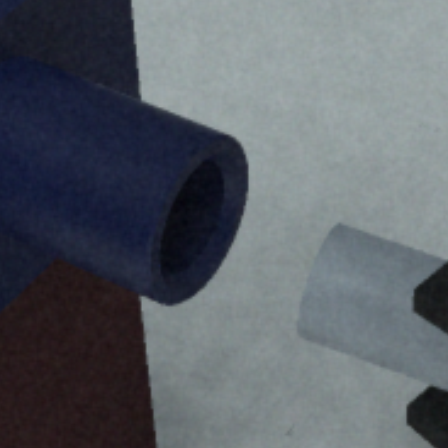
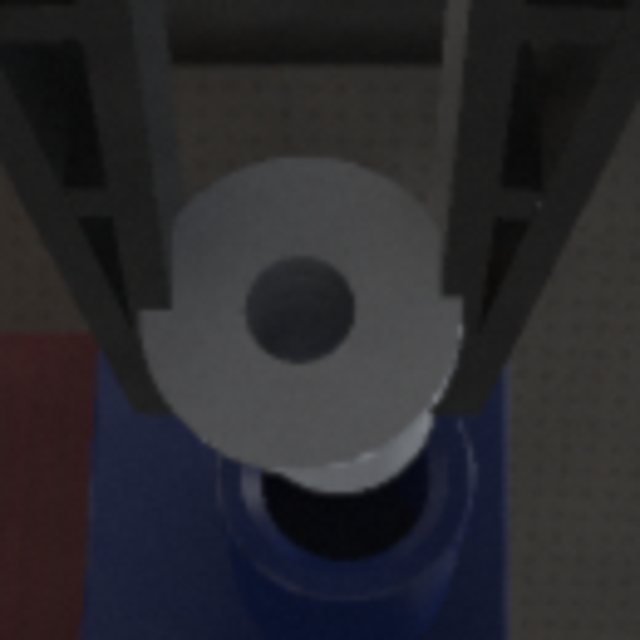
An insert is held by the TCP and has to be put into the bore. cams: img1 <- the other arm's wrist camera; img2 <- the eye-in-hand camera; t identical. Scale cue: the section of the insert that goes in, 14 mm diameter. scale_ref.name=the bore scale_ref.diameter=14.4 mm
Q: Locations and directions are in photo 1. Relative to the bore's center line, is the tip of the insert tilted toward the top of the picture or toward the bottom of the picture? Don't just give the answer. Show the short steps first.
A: Tip at (320, 280)
10 mm back along its center line: (401, 309)
If it were straight, that would be at (396, 312)
The difference has a component of 5.0 px toward the top of the picture
At about 8.82 px/mm, that's 5.0 / 8.82 = 0.6 mm
Its tail end leans asin(0.6 / 10) = 3° that way, so its tip points toward the bottom of the picture
Answer: down
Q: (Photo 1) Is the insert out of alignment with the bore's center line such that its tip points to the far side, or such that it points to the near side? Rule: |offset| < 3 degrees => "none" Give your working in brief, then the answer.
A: If it were straight, the insert would be seen about 69° from end-on
It's seen about 78° from end-on
Its tail end leans 78 - 69 = 9° to the far side, so its tip points to the near side
Answer: near side
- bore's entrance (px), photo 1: (201, 222)
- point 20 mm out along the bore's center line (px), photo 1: (346, 282)
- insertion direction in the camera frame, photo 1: [-0.86, -0.37, 0.35]
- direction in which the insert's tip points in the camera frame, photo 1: [-0.92, -0.33, 0.19]
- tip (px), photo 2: (340, 399)
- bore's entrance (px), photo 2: (345, 473)
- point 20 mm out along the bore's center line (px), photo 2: (348, 396)
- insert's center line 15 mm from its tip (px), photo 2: (322, 359)
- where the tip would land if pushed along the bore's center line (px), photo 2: (338, 465)
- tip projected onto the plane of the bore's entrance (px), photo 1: (198, 229)
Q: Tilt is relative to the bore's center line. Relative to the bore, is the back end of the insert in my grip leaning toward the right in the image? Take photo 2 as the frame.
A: No
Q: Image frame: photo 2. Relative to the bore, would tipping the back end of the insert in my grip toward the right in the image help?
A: Yes
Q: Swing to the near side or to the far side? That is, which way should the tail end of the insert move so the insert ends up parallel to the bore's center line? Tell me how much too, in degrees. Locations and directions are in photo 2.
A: 9 degrees to the far side
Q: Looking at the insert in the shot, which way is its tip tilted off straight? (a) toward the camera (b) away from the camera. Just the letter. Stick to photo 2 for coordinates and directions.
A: b
